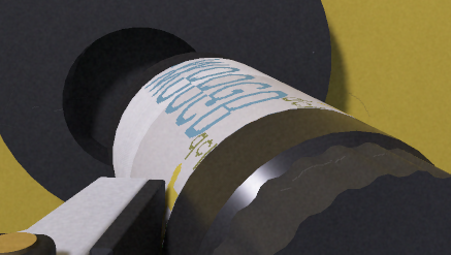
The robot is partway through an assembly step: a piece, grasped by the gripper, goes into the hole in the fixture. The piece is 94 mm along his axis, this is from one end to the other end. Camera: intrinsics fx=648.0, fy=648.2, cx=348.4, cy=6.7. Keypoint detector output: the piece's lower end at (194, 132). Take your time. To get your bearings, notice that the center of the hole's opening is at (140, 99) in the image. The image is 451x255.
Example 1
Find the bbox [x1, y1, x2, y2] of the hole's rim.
[62, 27, 213, 170]
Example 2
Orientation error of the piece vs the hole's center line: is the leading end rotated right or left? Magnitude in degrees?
left, 14 degrees
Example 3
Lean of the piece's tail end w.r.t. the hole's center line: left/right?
right
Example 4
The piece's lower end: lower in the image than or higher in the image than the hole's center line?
lower
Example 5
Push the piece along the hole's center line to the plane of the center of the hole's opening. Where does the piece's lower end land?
(195, 104)
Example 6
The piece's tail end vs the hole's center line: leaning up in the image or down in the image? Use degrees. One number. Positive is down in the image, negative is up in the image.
0
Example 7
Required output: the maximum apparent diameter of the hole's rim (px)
152 px
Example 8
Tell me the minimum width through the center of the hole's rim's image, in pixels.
142 px
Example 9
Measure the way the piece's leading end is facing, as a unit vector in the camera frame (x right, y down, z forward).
[-0.45, -0.07, 0.89]
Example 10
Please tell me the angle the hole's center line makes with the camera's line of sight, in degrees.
13 degrees
